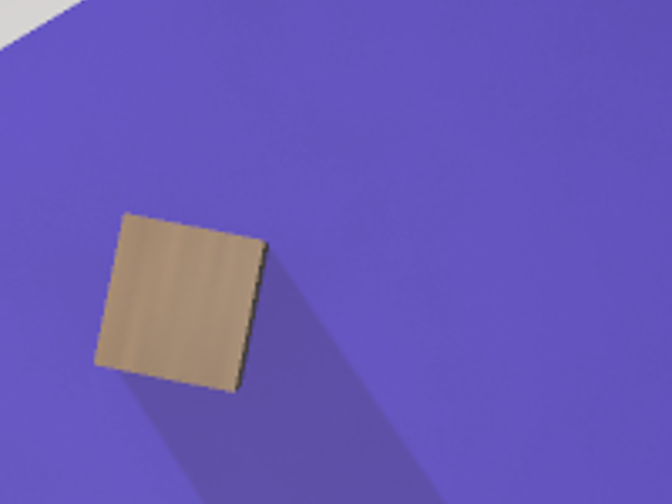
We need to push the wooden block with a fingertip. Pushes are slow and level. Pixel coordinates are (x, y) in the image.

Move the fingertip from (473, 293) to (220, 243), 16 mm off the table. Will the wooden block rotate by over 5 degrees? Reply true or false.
true
